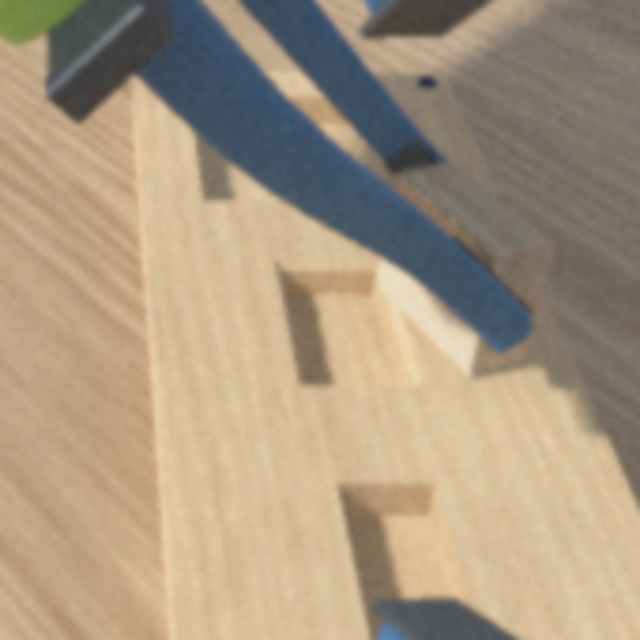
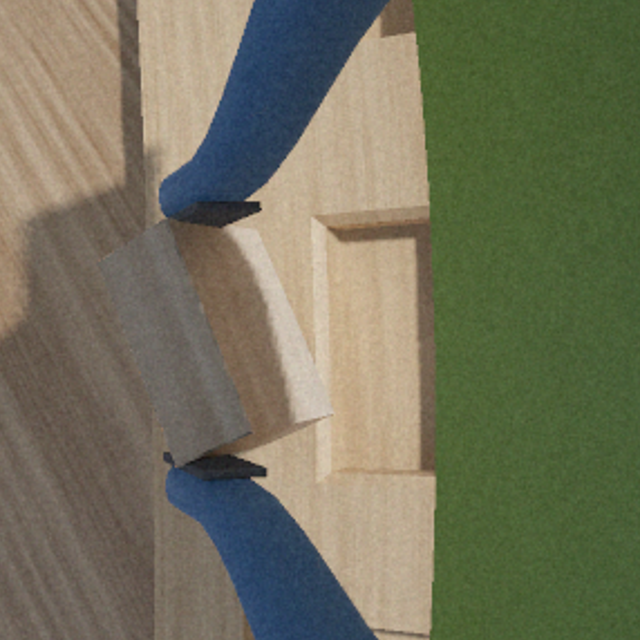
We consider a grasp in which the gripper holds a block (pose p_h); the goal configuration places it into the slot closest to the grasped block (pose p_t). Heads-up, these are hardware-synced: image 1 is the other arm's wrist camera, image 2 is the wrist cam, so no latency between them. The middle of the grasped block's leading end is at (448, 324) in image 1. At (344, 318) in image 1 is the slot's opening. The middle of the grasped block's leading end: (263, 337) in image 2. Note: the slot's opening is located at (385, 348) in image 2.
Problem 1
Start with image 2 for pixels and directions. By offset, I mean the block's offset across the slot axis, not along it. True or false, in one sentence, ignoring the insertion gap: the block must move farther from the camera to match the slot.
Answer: False, it must not move farther from the camera.

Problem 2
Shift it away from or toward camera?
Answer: Toward

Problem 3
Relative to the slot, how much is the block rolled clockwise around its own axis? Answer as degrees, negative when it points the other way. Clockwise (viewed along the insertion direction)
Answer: -23

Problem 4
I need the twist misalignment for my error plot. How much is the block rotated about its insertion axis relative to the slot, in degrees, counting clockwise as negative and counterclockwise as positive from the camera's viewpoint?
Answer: 23°

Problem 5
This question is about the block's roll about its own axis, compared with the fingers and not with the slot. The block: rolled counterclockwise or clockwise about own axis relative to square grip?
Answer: counterclockwise
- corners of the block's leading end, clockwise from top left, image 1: (377, 289), (430, 275), (525, 361), (468, 377)
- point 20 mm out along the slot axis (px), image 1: (358, 228)
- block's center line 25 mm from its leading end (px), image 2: (172, 342)
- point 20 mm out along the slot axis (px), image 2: (328, 351)
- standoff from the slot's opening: 0.5 mm
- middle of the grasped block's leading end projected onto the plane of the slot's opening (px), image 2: (264, 337)
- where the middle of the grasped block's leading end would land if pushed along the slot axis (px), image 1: (448, 326)
